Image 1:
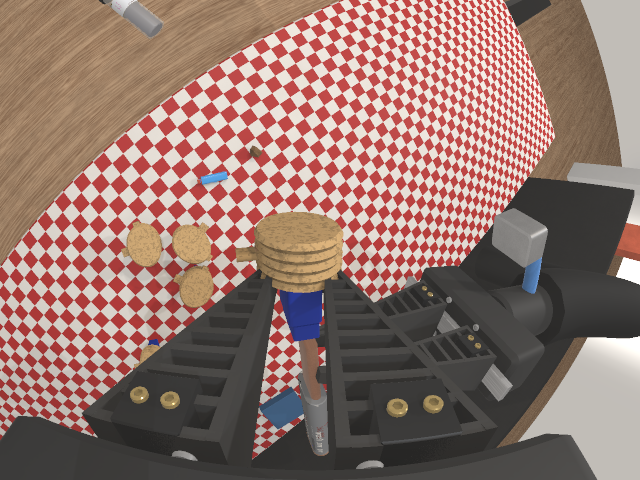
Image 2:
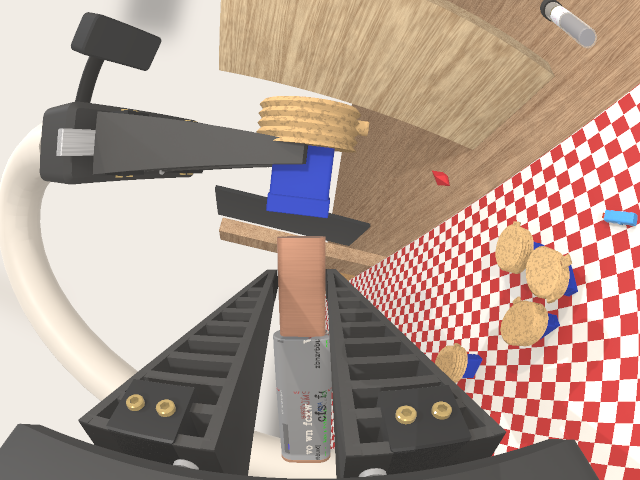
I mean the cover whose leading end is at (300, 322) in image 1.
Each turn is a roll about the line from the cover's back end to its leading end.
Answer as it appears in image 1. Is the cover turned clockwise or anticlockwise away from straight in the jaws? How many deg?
15.3° anticlockwise
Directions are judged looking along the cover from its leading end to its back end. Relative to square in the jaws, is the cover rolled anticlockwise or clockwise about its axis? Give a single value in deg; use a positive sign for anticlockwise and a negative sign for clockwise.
-15.3
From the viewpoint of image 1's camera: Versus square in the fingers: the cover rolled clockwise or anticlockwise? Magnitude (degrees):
15.3° anticlockwise
